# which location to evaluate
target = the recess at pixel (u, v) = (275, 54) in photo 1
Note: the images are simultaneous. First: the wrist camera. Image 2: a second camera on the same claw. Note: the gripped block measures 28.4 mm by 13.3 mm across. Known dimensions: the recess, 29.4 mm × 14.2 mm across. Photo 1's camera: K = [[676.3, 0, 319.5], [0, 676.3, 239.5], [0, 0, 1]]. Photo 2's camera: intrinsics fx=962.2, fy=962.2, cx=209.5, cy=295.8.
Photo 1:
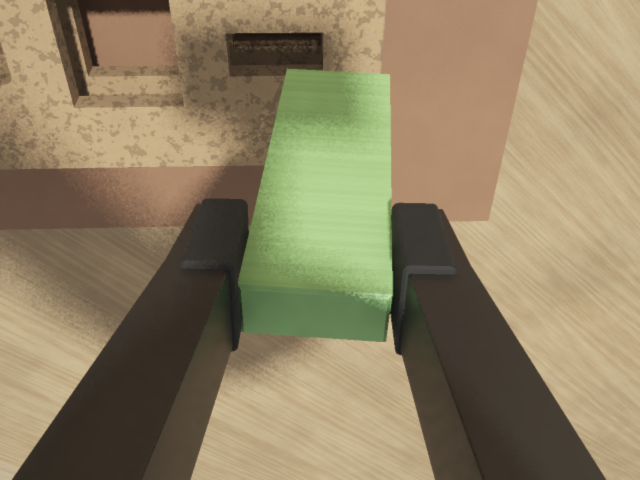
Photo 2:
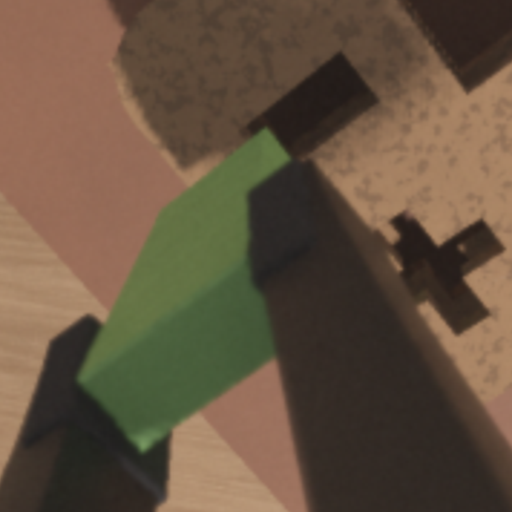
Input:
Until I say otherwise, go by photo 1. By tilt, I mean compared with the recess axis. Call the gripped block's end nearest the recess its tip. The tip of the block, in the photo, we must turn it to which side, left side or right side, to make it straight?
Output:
left
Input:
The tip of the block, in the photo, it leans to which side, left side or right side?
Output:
right
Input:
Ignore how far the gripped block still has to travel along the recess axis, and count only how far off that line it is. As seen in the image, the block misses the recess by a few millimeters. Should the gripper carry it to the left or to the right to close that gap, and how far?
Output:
To the left, 17.8 mm
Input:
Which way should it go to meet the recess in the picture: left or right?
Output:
Left
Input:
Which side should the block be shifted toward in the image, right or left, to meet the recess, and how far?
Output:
Left, 17.8 mm
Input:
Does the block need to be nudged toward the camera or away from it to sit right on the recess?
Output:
Toward it
